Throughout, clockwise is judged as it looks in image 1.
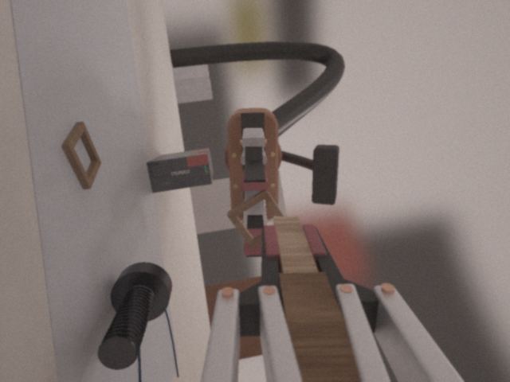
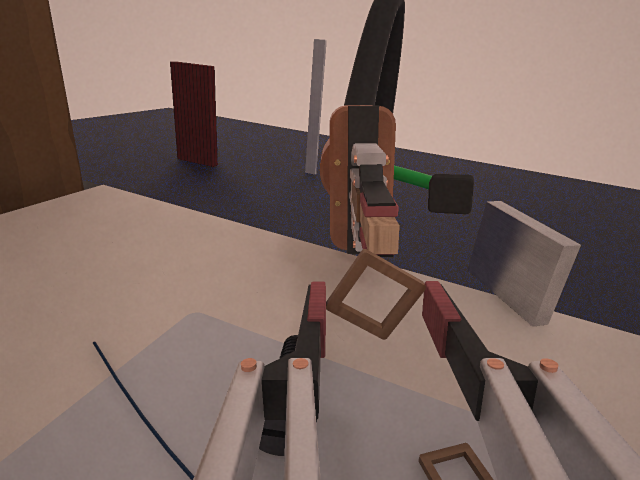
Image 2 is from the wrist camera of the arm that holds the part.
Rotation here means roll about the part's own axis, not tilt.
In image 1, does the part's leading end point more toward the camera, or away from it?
toward
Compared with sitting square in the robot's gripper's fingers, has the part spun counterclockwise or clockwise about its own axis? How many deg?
counterclockwise, 32 degrees
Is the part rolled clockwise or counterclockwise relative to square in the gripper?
counterclockwise
